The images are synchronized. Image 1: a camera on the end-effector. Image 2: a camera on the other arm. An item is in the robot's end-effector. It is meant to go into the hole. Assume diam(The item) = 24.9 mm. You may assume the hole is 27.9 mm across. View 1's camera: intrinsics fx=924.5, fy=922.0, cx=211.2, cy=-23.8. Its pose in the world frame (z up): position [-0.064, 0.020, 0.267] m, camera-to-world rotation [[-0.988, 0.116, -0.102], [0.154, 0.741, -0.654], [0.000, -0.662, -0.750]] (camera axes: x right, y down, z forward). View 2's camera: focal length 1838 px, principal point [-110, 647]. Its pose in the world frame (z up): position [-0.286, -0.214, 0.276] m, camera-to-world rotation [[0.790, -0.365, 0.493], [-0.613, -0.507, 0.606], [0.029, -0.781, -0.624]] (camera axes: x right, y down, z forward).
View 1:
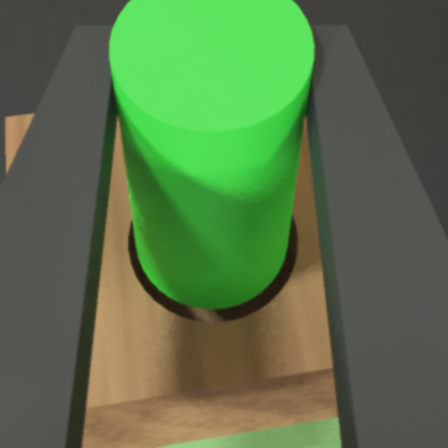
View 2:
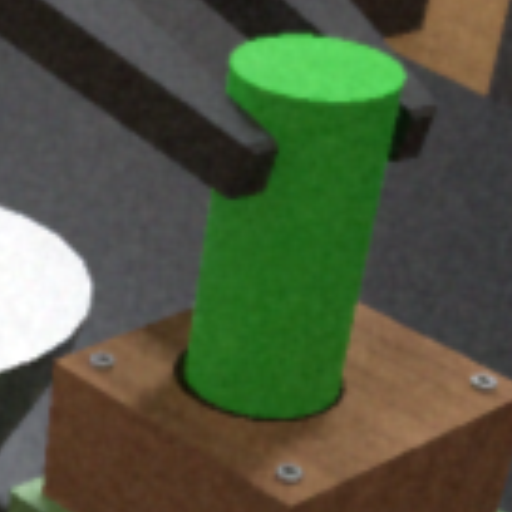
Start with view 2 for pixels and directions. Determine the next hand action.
It's lined up and straight, so guide it straight in.
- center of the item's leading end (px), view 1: [211, 234]
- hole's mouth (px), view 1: [213, 238]
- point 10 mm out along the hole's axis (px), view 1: [213, 209]
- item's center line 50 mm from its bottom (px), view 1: [211, 52]
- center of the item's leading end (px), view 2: [262, 377]
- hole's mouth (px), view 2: [258, 377]
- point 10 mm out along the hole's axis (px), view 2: [268, 322]
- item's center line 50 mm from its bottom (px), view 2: [315, 77]
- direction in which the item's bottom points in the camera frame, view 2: [-0.03, 0.78, 0.62]
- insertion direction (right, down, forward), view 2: [-0.03, 0.78, 0.62]
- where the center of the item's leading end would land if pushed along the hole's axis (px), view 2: [261, 378]
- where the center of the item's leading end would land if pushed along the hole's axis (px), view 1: [211, 234]
